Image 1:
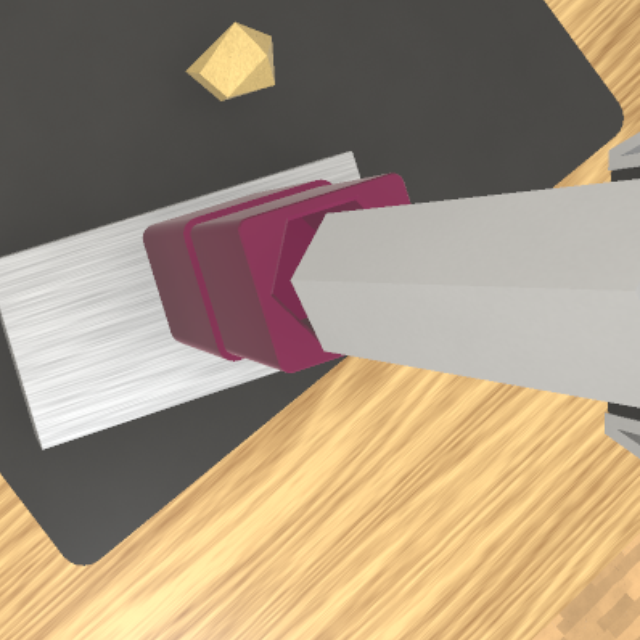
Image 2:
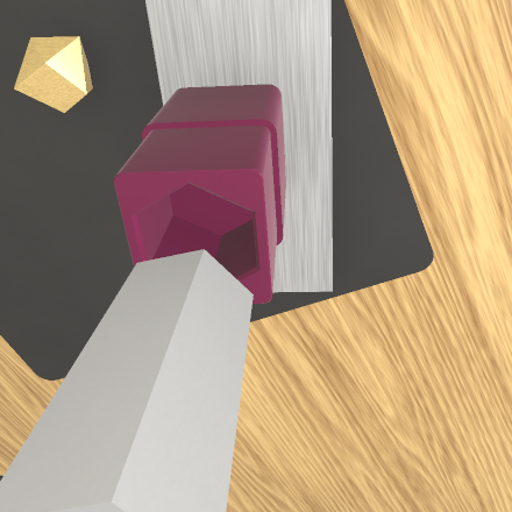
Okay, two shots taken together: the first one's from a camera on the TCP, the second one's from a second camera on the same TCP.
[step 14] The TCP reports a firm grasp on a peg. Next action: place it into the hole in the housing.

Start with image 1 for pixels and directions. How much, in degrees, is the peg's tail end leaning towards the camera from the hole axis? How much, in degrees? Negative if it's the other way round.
-9

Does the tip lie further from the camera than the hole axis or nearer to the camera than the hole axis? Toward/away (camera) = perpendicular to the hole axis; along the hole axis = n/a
nearer

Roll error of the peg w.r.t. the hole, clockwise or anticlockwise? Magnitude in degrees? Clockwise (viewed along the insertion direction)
clockwise, 20°

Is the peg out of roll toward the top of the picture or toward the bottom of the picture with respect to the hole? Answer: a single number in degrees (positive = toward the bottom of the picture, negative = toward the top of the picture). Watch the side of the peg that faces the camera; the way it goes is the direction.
-20

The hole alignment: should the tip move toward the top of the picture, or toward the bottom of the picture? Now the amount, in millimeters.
up, 2 mm

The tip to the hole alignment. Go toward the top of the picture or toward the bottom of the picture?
up
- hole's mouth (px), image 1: (343, 271)
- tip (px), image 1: (358, 283)
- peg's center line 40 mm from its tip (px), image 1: (569, 290)
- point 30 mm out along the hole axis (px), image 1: (441, 275)
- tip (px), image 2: (187, 307)
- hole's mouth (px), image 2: (197, 243)
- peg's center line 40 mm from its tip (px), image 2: (134, 458)
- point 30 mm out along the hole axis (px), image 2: (167, 328)
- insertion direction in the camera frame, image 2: [0.04, -0.43, 0.90]
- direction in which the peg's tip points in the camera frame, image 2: [0.02, -0.29, 0.96]
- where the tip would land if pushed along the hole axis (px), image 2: (200, 265)
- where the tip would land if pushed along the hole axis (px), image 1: (314, 280)

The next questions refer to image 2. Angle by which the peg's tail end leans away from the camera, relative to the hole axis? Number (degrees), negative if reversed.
-9

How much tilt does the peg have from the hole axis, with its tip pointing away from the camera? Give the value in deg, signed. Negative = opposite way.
9
